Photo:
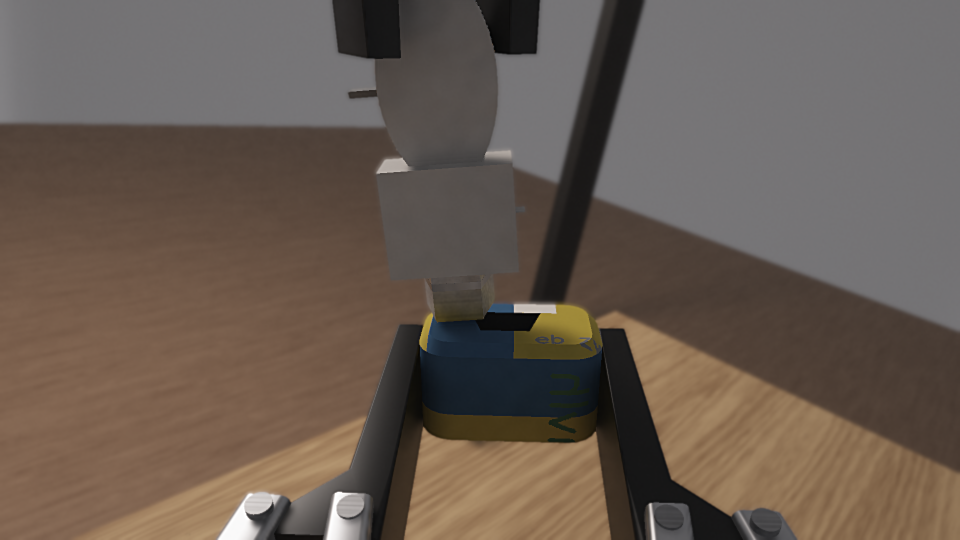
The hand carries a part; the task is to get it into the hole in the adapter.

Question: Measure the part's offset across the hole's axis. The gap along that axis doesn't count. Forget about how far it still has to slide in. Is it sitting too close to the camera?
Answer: No
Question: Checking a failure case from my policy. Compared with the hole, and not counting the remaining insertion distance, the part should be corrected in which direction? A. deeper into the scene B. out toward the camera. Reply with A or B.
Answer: B
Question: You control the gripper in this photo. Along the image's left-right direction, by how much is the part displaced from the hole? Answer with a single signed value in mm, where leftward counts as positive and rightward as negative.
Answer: +10.3 mm
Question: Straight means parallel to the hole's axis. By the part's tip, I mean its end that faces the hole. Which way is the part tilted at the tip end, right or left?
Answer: Right
